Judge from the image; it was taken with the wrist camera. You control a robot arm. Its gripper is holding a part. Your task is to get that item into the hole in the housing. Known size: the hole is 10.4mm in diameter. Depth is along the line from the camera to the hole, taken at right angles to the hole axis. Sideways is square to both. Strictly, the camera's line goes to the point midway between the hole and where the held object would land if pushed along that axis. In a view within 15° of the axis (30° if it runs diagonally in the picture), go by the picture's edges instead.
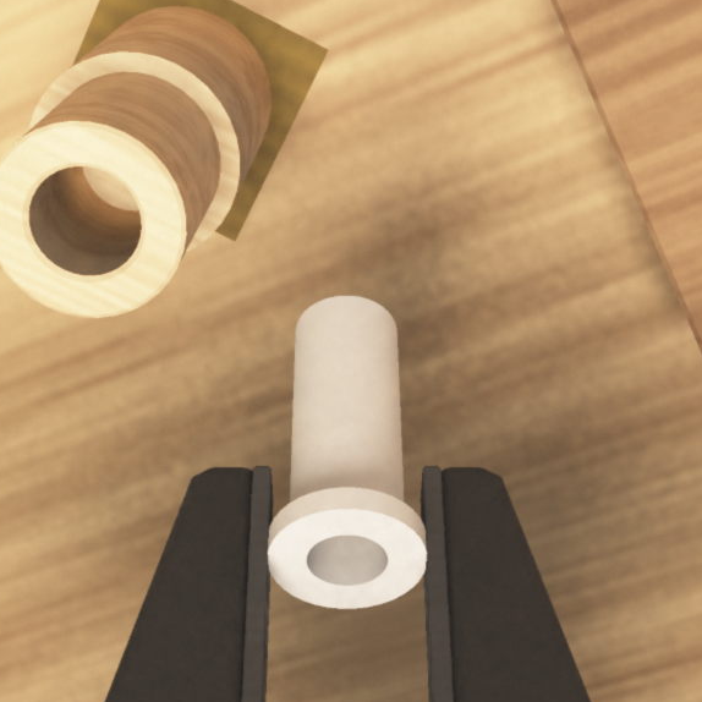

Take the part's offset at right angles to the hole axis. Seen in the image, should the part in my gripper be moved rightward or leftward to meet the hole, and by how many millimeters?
Leftward, 25 mm

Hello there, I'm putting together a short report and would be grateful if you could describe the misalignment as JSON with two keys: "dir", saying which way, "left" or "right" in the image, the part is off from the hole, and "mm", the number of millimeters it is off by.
{"dir": "right", "mm": 25}

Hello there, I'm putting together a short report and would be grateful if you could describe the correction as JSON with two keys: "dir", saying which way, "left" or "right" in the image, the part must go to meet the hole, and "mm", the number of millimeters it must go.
{"dir": "left", "mm": 25}

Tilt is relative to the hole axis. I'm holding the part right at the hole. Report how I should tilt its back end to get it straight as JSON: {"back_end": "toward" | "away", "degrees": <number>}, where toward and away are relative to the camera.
{"back_end": "toward", "degrees": 18}

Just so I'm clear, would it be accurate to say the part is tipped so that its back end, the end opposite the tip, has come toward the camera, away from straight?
No

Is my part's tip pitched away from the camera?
No.

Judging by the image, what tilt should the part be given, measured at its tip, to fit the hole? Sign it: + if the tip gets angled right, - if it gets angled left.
12°
